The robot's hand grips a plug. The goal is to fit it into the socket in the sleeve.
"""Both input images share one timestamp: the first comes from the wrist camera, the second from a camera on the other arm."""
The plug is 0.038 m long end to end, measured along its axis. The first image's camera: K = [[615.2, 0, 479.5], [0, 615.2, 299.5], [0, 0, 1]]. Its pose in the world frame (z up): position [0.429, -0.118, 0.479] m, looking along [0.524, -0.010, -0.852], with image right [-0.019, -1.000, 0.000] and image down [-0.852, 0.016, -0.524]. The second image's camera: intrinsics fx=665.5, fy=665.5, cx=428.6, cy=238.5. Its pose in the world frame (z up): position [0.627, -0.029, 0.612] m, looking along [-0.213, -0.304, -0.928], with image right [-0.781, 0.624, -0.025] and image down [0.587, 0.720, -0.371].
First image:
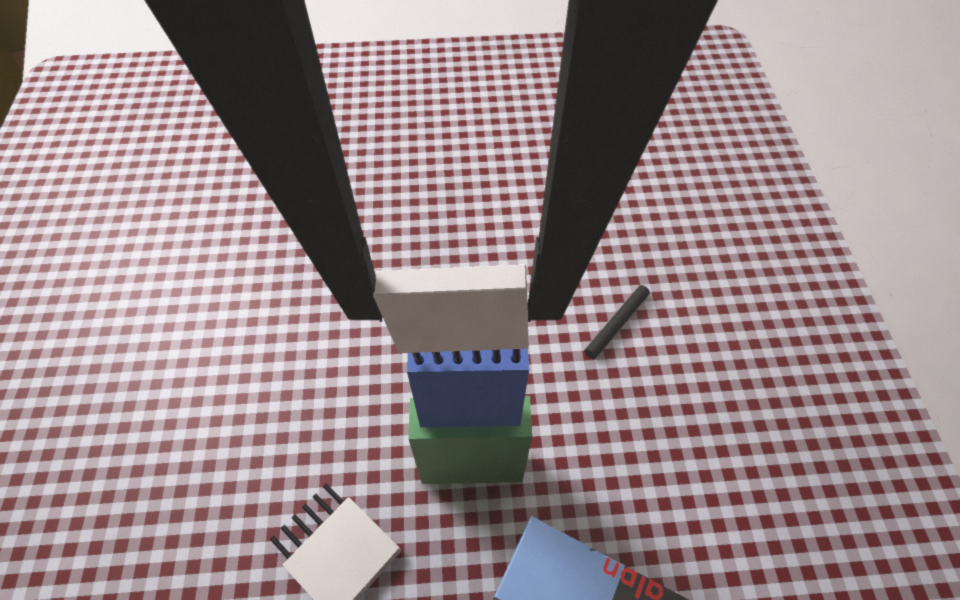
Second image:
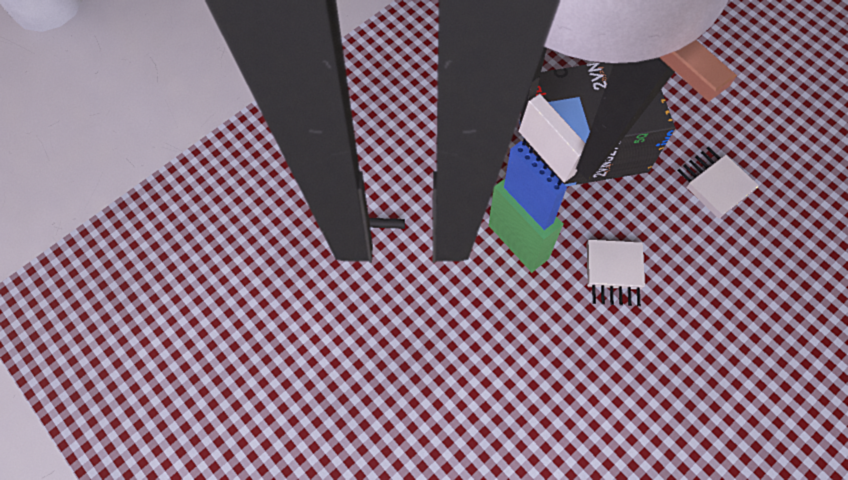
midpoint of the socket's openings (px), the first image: (468, 359)
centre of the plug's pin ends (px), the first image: (467, 359)
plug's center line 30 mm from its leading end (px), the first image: (454, 300)
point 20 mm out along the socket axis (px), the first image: (466, 322)
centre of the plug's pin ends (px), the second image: (541, 163)
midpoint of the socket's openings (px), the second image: (538, 167)
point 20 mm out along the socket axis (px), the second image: (544, 146)
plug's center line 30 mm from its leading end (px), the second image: (554, 133)
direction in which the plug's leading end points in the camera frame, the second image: [-0.03, 0.32, 0.95]
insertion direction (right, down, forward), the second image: [0.02, 0.37, 0.93]
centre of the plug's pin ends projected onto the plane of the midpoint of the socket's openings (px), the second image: (540, 166)
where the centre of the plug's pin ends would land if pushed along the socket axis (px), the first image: (467, 364)
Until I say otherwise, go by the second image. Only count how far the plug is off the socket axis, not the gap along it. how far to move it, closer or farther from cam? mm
closer, 1.1 mm
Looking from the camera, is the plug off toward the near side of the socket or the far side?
Far side
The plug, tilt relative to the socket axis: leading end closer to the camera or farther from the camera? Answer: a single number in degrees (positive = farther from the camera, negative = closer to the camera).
2
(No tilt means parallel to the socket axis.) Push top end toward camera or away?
away
